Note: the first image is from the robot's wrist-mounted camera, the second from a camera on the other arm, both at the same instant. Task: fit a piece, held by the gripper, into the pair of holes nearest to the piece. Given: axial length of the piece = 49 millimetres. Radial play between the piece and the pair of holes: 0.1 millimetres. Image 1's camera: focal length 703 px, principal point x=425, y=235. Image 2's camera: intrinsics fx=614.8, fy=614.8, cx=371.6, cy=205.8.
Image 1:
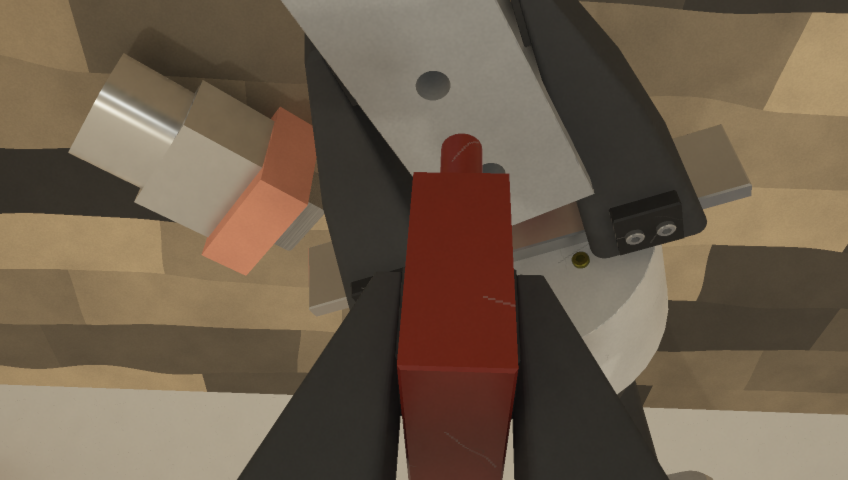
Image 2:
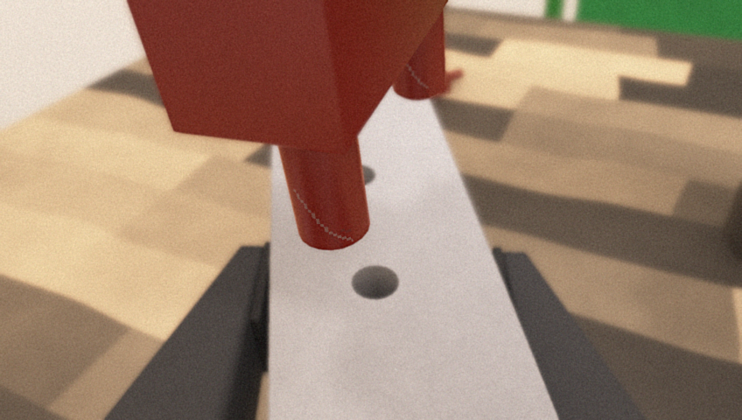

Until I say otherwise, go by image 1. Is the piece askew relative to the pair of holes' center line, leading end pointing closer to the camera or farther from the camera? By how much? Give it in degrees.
2° closer
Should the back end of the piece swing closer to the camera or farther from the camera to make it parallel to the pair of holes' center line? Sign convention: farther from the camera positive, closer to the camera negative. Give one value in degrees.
-2
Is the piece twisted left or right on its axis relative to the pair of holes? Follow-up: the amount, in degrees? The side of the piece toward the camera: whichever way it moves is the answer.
27° right
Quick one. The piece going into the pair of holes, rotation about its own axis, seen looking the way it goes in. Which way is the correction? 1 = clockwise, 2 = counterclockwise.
2
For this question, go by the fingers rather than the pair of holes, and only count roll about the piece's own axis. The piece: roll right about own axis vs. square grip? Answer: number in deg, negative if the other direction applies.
0
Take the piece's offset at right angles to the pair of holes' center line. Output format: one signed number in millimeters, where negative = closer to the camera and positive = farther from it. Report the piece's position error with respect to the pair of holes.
-5.9
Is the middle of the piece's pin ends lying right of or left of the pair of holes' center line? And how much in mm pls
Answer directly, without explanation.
2.0 mm left
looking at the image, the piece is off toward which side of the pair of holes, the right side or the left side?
the left side
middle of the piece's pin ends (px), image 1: x=460, y=204
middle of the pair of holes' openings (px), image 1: x=463, y=132
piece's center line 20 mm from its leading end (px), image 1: x=458, y=291
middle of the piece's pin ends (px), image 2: x=383, y=149
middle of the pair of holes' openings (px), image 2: x=388, y=356
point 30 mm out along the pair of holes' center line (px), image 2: x=388, y=171
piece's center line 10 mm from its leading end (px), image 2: x=374, y=68
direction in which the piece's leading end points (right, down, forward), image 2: [0.10, 0.77, 0.62]
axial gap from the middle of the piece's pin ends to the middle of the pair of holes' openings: 28.6 mm
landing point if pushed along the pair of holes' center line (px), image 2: x=384, y=320
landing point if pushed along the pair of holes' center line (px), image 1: x=451, y=112
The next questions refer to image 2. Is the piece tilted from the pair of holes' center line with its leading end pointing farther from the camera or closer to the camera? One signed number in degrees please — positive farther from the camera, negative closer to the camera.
+1
